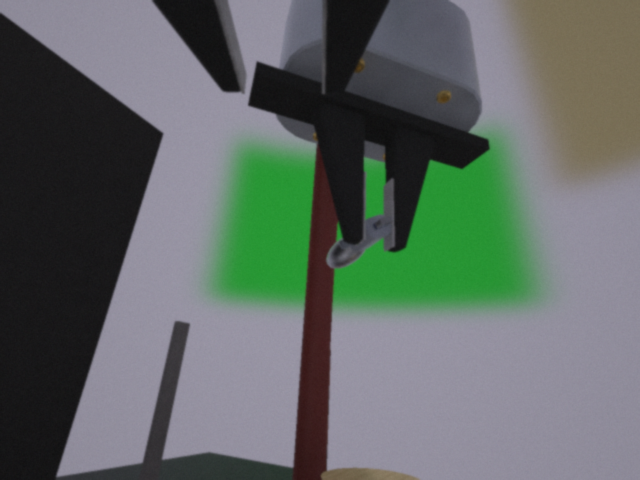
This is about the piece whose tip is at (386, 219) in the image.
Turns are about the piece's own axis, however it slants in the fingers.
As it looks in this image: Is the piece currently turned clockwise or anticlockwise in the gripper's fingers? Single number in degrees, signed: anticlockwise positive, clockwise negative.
+29
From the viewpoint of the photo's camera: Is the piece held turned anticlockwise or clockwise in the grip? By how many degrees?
29 degrees anticlockwise
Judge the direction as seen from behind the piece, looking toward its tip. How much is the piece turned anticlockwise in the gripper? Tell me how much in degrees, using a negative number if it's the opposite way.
-29
